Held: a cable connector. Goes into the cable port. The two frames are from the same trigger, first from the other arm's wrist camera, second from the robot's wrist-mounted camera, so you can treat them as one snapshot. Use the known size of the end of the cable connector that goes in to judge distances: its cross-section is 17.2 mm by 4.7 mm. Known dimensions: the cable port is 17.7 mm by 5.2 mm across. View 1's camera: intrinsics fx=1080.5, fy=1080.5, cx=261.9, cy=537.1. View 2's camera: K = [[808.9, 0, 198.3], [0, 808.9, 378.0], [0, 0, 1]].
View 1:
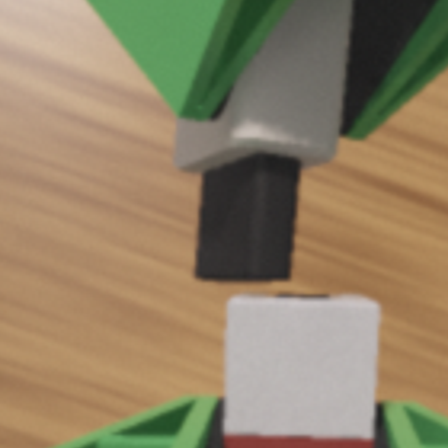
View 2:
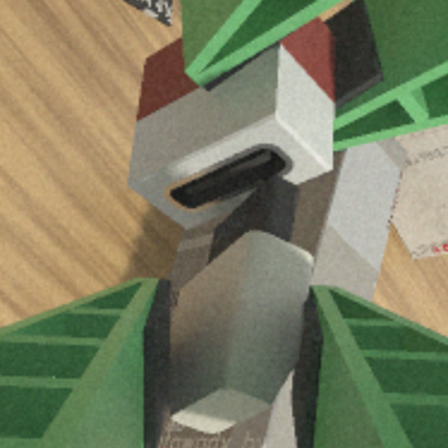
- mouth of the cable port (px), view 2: (226, 180)
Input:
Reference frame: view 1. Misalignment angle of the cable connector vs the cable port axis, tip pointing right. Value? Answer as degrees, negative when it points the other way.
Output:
-3.7
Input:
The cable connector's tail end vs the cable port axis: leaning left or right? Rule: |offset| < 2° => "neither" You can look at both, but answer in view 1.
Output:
right
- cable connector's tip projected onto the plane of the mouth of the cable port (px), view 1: (238, 294)
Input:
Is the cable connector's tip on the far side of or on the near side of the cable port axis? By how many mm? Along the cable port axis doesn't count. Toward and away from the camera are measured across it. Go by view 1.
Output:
near side, 0.2 mm
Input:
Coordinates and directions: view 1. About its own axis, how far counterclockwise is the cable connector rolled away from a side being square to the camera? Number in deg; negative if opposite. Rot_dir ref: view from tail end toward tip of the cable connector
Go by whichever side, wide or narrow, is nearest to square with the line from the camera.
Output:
18.8
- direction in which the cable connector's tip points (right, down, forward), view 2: [0.17, -0.90, 0.40]
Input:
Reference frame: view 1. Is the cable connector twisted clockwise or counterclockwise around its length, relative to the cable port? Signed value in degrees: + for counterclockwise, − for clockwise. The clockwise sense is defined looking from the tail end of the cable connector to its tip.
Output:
22.2
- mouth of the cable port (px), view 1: (303, 296)
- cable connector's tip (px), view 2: (254, 209)
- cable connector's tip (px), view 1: (239, 280)
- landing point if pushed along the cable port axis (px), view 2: (255, 202)
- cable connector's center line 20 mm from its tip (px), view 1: (258, 58)
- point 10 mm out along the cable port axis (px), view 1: (306, 187)
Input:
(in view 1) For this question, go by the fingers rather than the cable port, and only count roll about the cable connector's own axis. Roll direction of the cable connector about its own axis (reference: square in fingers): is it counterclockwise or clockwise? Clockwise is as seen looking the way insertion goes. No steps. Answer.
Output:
clockwise
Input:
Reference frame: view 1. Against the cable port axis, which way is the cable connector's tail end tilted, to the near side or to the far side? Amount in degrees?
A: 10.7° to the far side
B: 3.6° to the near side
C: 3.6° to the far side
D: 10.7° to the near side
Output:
C
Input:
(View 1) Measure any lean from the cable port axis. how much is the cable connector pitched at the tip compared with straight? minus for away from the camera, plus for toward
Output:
+3.6°
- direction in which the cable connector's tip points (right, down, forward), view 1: [-0.09, 0.98, 0.18]
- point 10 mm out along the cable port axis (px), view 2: (220, 242)
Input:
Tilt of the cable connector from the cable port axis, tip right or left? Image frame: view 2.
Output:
right
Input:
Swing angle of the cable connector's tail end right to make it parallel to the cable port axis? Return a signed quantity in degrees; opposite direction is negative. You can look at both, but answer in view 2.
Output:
5.1
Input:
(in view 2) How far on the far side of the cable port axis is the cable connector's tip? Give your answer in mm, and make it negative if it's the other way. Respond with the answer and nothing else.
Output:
4.5
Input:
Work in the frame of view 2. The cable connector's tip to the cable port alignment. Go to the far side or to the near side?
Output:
near side
